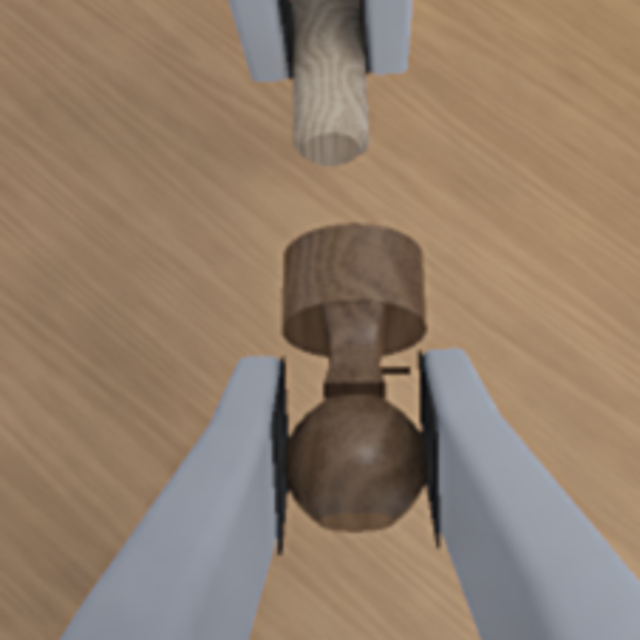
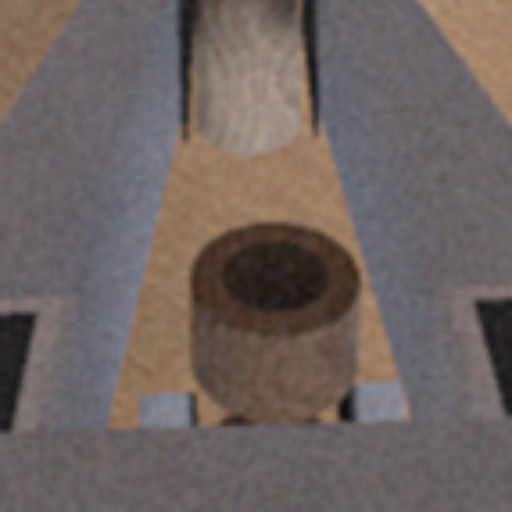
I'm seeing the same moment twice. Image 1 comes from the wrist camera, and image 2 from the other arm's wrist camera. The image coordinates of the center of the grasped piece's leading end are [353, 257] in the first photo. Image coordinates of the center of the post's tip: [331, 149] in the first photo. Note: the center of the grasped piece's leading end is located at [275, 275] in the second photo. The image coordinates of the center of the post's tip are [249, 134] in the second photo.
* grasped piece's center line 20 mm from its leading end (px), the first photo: [354, 355]
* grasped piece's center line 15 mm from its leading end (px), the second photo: [274, 355]
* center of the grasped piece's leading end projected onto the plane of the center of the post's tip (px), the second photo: [272, 131]
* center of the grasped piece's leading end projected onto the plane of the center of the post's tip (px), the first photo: [348, 150]
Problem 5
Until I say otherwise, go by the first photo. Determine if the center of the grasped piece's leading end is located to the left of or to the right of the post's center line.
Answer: right
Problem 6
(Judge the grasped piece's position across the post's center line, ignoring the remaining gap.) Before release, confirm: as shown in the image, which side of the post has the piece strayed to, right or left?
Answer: Right
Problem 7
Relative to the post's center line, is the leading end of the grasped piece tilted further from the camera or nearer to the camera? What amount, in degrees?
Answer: 2.5 degrees nearer
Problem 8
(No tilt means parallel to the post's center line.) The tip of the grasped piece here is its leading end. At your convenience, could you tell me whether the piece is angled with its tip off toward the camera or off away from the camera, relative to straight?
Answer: Toward
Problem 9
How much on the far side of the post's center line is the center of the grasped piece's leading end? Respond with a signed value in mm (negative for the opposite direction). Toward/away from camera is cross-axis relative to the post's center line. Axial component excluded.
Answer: 0.6
